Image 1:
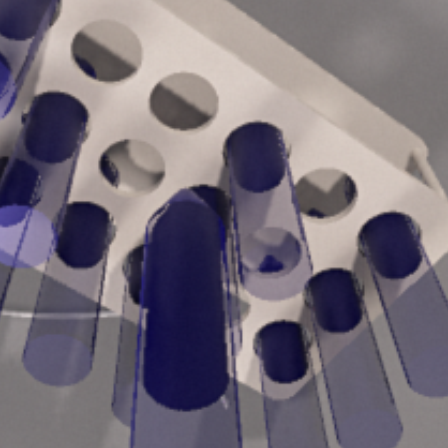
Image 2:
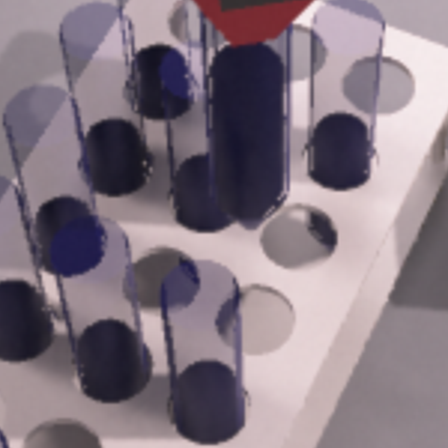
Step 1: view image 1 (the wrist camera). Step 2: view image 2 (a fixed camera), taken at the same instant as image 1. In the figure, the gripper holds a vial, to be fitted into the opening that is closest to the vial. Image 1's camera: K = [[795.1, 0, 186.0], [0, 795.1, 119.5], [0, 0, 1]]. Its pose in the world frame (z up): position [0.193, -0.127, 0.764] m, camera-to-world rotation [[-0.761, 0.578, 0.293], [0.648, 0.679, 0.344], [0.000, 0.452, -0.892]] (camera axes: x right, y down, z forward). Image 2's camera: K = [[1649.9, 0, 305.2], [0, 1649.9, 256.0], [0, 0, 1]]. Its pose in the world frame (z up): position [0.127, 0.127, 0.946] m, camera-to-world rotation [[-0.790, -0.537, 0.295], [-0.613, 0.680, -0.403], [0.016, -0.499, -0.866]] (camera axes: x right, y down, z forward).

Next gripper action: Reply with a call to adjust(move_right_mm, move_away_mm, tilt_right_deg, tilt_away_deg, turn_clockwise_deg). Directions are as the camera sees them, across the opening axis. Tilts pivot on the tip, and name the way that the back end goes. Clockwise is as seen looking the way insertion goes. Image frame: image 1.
adjust(-0.5, -0.7, 0, 0, 0)

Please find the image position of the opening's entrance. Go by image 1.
x=183, y=104

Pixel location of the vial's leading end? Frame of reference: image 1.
x=185, y=195

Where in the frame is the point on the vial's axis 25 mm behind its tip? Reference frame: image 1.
x=185, y=252

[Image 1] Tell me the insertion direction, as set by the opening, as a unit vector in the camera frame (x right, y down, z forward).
[0.00, -0.45, 0.89]

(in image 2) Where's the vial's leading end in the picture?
x=250, y=222

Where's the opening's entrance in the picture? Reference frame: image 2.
x=255, y=319

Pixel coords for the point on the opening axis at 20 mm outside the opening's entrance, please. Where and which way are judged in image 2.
x=254, y=285

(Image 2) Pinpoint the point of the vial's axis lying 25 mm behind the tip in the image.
x=249, y=169

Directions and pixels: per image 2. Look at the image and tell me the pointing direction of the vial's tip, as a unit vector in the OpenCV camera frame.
[-0.02, 0.50, 0.87]

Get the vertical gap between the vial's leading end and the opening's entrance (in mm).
54 mm

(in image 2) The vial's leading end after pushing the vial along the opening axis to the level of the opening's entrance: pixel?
x=253, y=321

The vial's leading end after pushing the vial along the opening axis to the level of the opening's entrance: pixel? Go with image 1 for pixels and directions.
x=185, y=106

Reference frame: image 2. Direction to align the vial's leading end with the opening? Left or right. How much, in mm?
right, 1 mm
